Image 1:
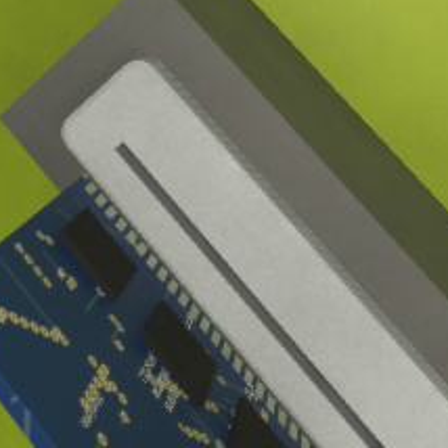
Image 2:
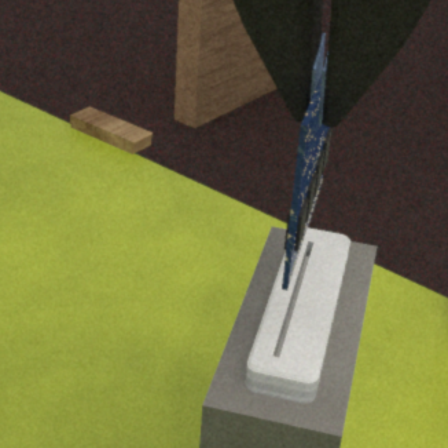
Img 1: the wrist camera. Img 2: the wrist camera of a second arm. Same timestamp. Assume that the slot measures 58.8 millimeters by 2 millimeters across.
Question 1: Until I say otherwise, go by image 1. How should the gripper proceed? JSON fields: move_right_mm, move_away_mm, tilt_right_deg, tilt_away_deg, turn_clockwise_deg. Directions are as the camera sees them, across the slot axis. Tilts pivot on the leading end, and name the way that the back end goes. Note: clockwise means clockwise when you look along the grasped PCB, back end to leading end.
{"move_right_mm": 0.0, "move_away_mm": 0.0, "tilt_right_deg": 0, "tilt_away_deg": 0, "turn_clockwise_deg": 0}
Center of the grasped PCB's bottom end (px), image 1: (230, 355)
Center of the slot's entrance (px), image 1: (247, 296)
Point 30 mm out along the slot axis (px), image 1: (222, 383)
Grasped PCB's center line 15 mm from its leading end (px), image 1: (214, 410)
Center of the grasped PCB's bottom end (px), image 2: (303, 231)
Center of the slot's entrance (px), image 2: (295, 293)
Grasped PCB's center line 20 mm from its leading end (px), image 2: (311, 169)
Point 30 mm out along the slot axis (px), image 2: (306, 206)
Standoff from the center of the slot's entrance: 21.9 mm
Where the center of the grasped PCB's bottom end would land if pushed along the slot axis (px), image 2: (295, 293)
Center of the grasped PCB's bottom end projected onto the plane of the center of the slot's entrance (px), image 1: (247, 296)
